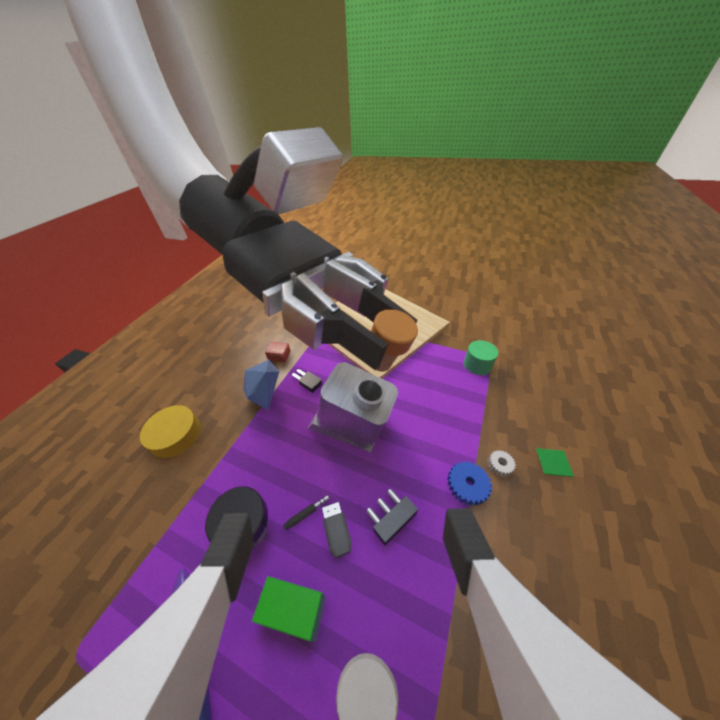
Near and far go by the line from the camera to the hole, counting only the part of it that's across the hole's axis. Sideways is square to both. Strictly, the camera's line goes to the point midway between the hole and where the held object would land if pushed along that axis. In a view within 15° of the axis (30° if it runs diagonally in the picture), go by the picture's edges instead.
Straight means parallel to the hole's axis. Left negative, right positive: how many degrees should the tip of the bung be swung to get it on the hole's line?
2°

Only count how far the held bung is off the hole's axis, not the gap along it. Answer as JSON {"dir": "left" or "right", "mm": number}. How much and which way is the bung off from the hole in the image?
{"dir": "left", "mm": 2}

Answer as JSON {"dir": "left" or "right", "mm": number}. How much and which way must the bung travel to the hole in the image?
{"dir": "right", "mm": 2}

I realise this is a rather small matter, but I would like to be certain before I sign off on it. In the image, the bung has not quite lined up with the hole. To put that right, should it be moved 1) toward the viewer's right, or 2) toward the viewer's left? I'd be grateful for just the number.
1
